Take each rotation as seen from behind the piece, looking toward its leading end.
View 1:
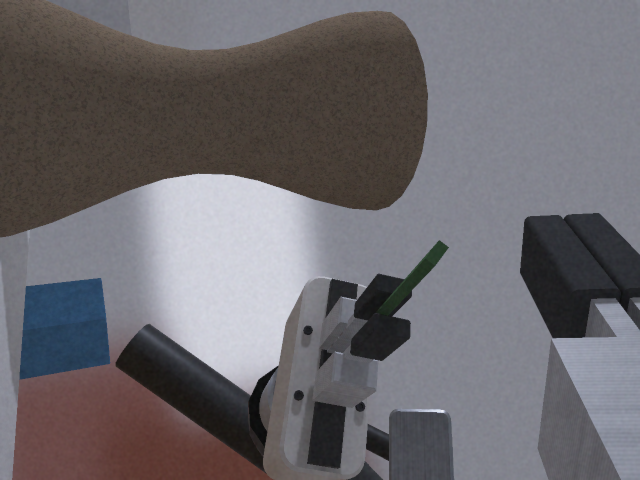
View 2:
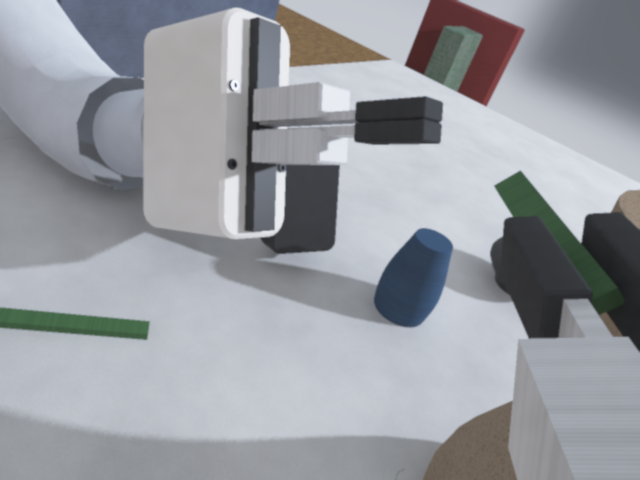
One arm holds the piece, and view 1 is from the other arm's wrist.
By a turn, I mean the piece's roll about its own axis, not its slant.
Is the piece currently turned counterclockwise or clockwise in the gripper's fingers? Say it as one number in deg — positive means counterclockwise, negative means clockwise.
30
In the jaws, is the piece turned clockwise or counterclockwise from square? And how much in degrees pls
counterclockwise, 30 deg
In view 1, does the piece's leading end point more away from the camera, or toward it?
toward
